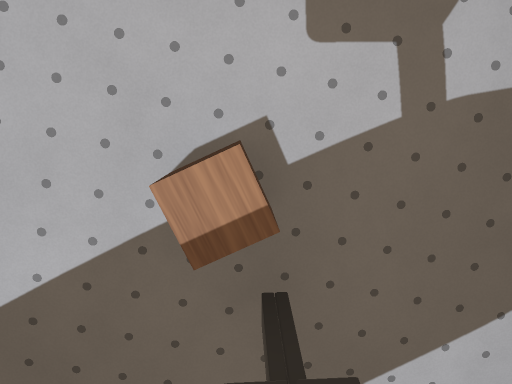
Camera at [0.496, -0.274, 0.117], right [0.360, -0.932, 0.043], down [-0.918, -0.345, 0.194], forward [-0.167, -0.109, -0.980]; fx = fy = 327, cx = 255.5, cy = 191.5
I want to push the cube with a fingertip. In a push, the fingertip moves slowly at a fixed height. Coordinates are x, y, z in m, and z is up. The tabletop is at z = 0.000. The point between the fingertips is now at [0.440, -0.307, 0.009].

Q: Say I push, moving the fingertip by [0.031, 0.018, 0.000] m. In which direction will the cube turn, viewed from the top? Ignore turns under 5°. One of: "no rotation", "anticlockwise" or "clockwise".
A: anticlockwise

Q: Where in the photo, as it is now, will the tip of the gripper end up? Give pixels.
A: [258, 212]

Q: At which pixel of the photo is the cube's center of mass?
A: [219, 198]
